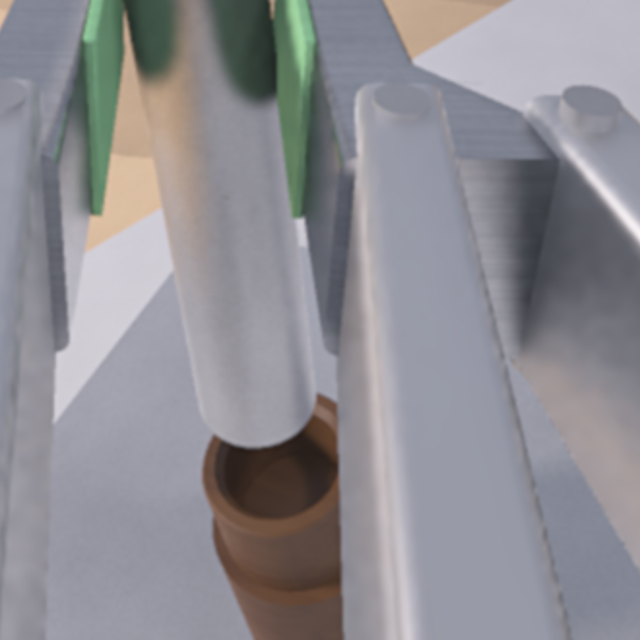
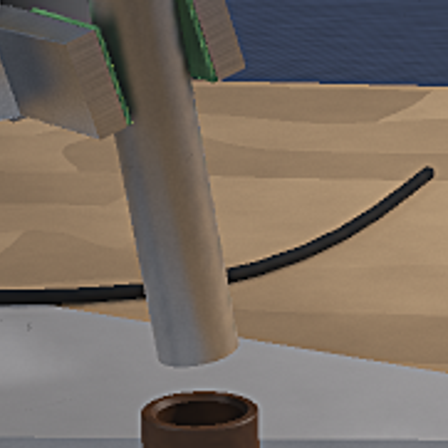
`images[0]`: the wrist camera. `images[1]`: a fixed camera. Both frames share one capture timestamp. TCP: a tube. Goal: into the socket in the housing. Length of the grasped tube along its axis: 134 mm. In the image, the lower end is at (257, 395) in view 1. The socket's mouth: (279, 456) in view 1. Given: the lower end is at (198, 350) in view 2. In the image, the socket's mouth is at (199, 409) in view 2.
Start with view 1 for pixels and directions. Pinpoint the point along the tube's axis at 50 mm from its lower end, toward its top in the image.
(215, 122)
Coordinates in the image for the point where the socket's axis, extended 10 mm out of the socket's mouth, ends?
(263, 411)
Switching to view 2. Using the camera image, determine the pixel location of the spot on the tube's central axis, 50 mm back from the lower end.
(156, 128)
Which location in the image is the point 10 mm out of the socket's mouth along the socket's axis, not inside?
(198, 366)
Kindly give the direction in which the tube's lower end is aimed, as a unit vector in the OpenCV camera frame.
[0.20, 0.88, 0.43]
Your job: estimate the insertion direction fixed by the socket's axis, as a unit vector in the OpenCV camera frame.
[0.05, 0.92, 0.40]
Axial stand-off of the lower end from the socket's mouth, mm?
13.5 mm
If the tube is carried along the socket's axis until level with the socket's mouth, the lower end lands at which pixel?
(199, 409)
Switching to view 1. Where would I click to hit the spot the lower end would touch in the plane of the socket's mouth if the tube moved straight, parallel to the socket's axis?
(279, 455)
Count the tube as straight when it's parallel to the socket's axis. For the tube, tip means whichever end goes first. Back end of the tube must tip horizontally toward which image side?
Left
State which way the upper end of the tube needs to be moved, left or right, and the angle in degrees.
Left, 8.3 degrees
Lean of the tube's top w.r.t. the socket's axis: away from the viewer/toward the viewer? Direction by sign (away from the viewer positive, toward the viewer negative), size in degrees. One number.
-3.4
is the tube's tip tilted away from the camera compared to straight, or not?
yes
